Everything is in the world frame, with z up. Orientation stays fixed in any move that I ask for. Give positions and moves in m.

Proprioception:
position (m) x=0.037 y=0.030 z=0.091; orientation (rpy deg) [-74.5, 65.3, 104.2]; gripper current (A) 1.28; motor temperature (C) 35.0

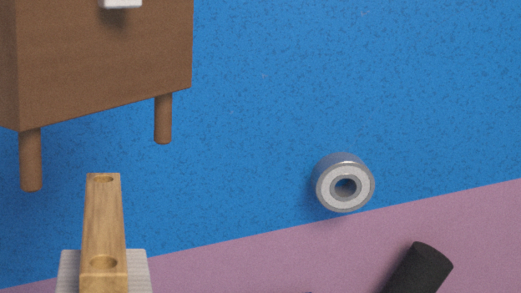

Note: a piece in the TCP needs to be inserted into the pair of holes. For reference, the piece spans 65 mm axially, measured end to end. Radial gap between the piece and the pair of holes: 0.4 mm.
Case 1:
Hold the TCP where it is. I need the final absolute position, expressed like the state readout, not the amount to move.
x=0.037 y=0.030 z=0.091
